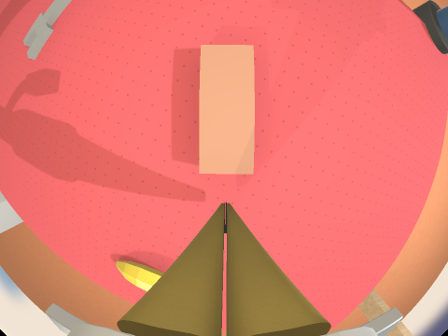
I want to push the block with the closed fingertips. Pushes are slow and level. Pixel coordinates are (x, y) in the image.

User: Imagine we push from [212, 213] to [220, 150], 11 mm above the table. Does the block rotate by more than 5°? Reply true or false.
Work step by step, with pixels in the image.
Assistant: In the image, it goes mostly up.
The center of mass is at [226, 108].
The push's line passes through the center of mass.
Pushing up, through the center of mass, slides it with almost no turn.
Answer: false
